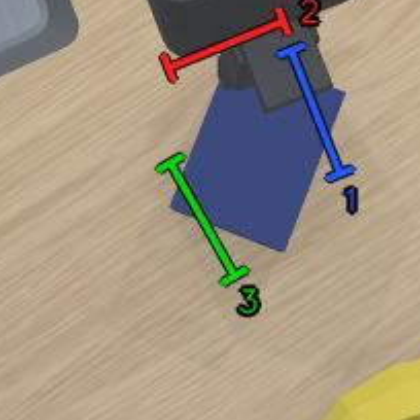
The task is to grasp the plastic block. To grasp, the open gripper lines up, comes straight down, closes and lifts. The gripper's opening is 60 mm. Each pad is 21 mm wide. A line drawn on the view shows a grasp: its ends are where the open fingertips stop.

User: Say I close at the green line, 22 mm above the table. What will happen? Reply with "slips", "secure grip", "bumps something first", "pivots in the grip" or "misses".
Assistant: slips
